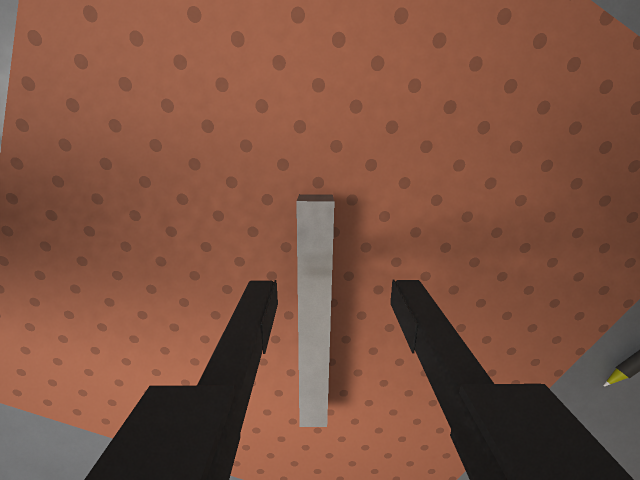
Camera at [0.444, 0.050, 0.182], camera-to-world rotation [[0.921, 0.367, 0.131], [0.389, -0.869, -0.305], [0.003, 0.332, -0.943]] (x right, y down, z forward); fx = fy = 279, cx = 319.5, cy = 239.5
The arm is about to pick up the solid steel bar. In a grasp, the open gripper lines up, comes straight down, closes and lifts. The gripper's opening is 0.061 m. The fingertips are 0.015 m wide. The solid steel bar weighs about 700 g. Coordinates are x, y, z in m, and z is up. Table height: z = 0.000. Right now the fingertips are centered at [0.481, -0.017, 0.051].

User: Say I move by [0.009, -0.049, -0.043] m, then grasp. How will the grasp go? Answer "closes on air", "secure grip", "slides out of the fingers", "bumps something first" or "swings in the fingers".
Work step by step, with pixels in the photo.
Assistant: Open fingertips: [274, 320] and [357, 320]
Their height above the table: 0.008 m
Way in: clear.
The fingers overlap it by 0.014 m from their tips.
Width at the pads: 0.021 m
Once gripped, the pads press on it head-on.
Weight: about 700 g
Center of mass: [314, 321], 0.001 m horizontally from the middle of where it's gripped
The pads can hold that.
Answer: secure grip

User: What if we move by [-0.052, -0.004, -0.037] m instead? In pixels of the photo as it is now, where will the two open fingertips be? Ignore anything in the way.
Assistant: [207, 240] and [302, 240]

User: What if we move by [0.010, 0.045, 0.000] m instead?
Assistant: [328, 224] and [453, 223]
